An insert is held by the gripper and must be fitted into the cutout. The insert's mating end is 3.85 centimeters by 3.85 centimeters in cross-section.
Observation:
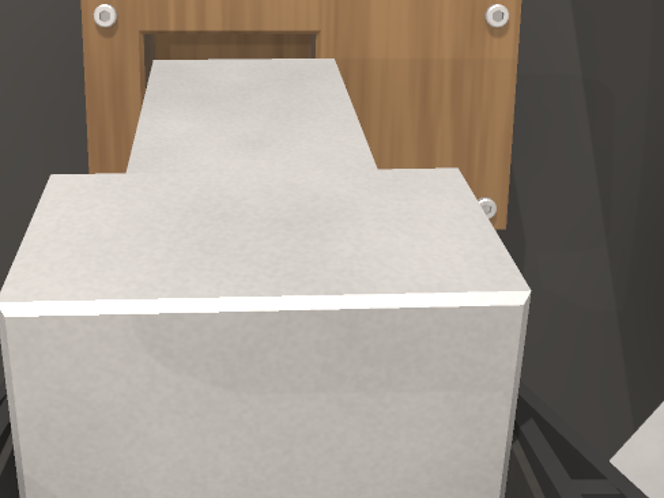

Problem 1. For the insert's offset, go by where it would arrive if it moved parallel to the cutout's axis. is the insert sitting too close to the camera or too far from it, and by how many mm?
too far from the camera, 2.0 mm
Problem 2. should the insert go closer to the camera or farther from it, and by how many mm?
closer to the camera, 2.0 mm
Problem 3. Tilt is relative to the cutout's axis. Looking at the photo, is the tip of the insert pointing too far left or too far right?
It's pointing too far left.
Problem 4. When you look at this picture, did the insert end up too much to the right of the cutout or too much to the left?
right
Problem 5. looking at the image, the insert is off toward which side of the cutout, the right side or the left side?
the right side
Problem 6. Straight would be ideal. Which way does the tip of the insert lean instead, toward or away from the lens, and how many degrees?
Toward the lens, 7°
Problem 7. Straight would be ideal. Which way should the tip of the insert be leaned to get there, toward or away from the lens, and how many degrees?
Away from the lens, 7°
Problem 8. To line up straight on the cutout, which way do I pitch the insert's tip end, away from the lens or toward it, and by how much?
Away from the lens, 7°
